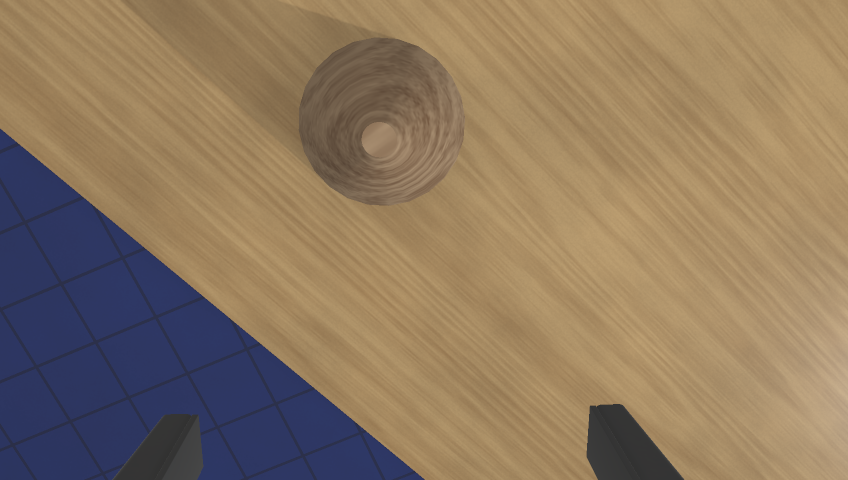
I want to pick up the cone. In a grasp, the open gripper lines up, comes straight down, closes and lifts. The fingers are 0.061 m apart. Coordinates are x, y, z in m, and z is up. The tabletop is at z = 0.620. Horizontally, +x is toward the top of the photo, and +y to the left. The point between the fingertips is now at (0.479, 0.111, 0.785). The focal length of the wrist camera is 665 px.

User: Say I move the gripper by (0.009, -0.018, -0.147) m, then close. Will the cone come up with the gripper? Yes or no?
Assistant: No
